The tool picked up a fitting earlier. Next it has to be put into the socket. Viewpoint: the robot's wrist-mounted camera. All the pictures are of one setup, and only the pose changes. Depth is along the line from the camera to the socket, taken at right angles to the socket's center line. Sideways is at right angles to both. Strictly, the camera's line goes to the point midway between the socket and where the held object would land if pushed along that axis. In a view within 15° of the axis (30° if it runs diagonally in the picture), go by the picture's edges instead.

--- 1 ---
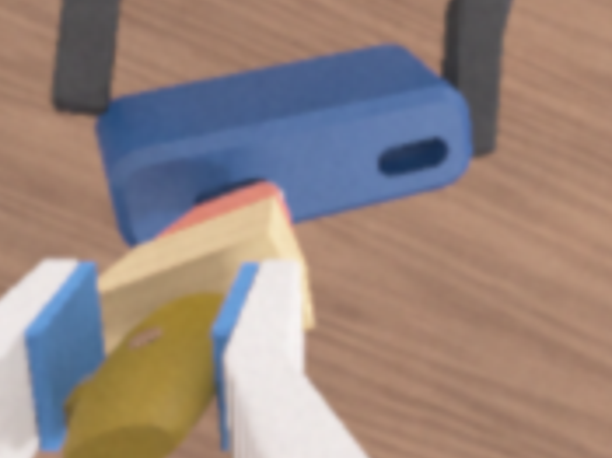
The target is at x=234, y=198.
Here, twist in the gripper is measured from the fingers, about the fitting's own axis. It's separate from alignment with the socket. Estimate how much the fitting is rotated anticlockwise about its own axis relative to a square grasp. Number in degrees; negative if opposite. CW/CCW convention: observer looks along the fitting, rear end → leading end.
21
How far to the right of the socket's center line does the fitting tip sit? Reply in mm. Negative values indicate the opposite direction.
1
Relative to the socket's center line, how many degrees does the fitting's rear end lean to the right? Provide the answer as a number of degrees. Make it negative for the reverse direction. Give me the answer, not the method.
-17
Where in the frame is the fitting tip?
x=246, y=203

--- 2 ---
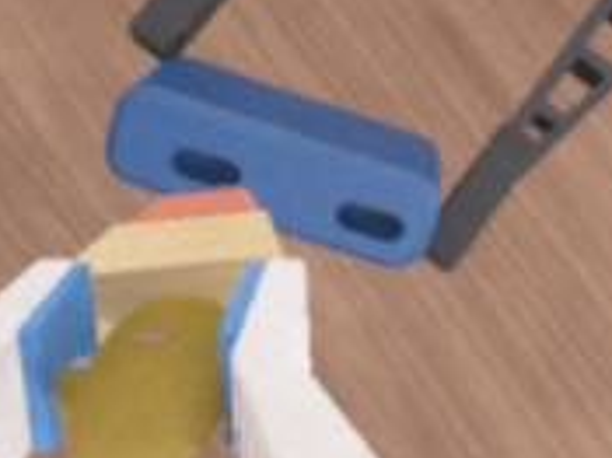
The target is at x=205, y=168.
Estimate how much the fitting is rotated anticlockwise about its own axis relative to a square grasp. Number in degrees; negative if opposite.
4
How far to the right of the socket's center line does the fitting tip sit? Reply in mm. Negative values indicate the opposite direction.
6
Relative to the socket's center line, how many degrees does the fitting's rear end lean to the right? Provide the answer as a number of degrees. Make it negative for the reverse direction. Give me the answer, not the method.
6
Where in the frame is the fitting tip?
x=211, y=201

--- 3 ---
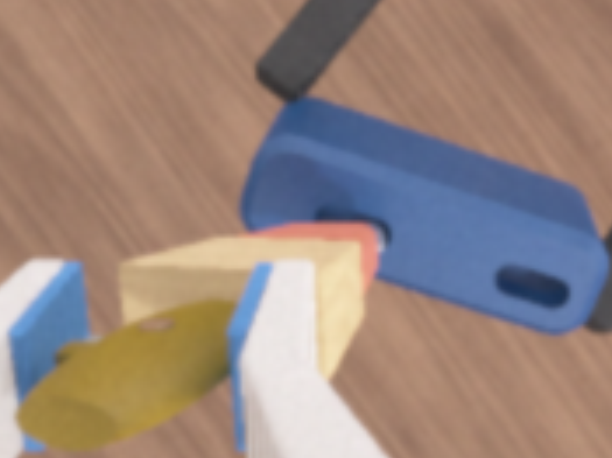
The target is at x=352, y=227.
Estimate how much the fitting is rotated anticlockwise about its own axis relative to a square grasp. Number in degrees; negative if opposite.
3
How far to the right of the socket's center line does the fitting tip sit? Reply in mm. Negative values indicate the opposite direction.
0
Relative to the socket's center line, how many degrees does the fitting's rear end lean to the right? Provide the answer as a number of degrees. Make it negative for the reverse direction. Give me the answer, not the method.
-18
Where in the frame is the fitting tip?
x=348, y=237

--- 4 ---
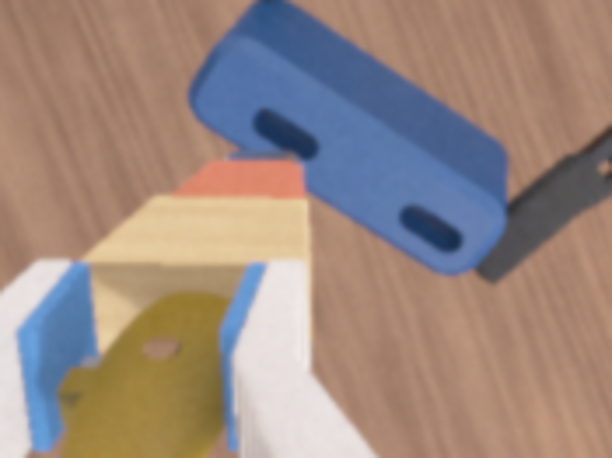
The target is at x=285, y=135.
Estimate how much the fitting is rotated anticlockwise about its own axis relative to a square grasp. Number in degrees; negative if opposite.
0
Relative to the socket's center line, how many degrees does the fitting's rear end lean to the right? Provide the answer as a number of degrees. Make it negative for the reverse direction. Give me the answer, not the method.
2
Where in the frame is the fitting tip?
x=264, y=164

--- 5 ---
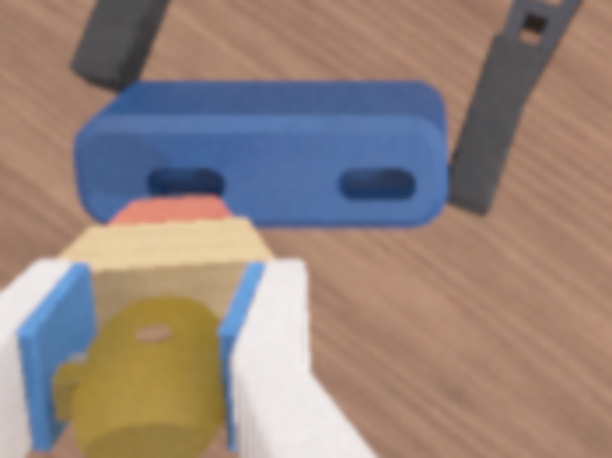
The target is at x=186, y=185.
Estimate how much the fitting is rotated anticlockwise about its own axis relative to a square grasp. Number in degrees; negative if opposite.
0
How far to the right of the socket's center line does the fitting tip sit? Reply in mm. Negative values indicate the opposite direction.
0
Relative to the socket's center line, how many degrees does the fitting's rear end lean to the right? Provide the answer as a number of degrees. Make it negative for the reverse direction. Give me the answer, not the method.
11
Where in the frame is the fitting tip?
x=178, y=209

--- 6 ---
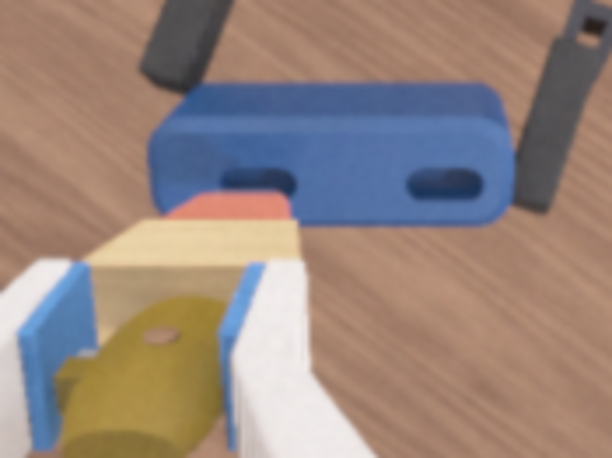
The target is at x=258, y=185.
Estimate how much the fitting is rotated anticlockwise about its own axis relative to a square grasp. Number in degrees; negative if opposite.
0
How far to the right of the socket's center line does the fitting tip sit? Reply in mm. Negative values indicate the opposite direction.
0
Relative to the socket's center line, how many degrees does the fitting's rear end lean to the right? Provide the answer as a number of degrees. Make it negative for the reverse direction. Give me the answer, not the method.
0
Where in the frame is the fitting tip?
x=248, y=203

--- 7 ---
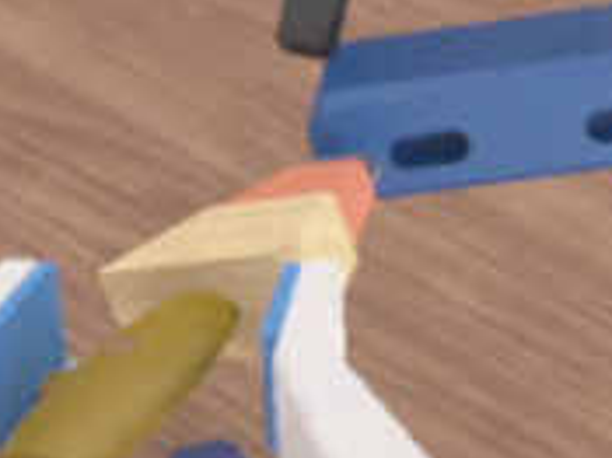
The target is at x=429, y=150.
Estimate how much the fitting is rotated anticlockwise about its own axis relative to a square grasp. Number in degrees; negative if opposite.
18
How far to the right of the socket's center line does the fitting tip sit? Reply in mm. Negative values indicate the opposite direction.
-12
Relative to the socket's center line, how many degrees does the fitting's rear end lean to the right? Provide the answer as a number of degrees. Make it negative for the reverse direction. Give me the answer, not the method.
-21
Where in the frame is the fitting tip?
x=347, y=168

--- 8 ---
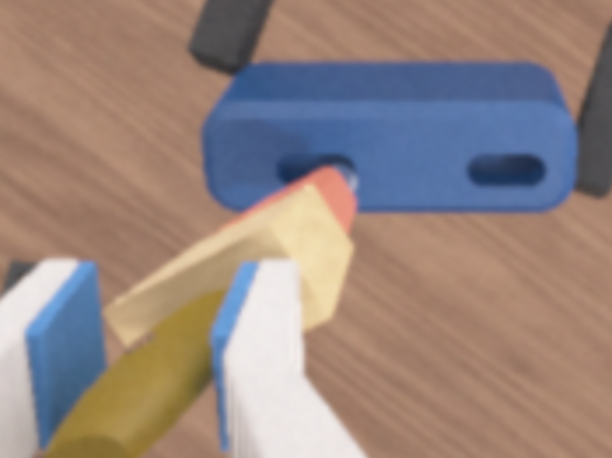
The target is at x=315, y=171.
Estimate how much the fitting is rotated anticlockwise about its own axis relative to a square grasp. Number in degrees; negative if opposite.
32
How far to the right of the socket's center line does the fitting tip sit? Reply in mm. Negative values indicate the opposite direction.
2
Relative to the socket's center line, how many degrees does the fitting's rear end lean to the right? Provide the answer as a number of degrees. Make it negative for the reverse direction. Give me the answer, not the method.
-12
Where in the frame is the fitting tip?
x=323, y=189
